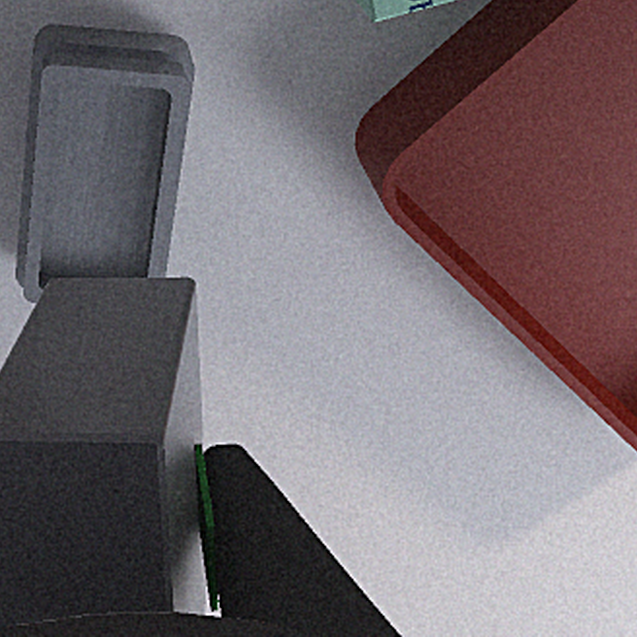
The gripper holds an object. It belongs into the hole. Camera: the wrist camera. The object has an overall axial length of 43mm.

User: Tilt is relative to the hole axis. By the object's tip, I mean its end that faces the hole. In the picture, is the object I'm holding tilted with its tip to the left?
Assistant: No

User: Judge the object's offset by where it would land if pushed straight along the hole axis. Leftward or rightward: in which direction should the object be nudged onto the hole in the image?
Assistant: Leftward

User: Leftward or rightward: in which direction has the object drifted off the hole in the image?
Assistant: Rightward

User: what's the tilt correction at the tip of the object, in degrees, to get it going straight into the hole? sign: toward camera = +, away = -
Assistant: +10°

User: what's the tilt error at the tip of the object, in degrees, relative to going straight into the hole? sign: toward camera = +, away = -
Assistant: -10°

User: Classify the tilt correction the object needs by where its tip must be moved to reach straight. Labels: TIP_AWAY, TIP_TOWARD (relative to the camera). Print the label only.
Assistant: TIP_TOWARD

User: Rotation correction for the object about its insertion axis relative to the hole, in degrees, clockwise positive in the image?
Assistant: +10

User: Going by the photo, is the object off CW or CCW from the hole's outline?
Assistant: It's off 10° CCW.

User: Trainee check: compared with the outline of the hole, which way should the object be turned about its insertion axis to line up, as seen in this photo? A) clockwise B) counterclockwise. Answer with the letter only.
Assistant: A

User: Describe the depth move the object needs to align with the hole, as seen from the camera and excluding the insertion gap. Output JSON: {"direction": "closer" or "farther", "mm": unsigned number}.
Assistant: {"direction": "farther", "mm": 3.1}

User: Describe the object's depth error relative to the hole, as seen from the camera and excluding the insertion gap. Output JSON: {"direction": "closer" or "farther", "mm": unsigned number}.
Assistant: {"direction": "closer", "mm": 3.1}
